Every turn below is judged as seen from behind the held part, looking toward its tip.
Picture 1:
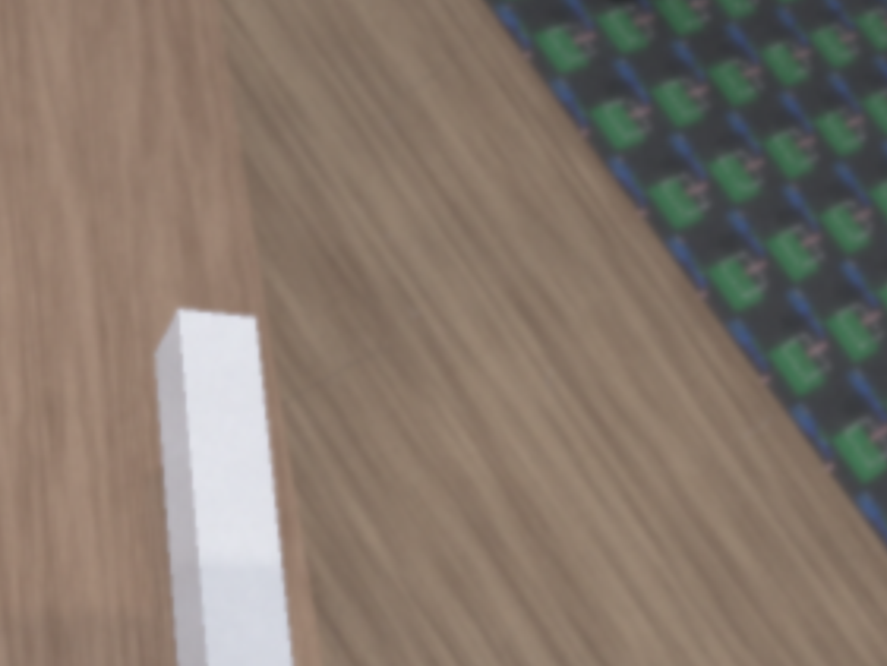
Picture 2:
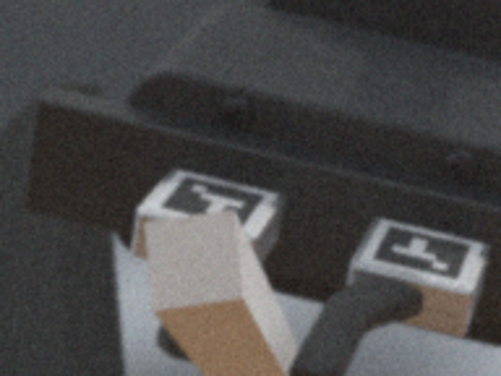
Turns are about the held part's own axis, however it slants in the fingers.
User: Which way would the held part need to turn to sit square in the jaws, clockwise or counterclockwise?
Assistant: counterclockwise
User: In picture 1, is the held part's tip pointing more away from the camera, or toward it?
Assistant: away
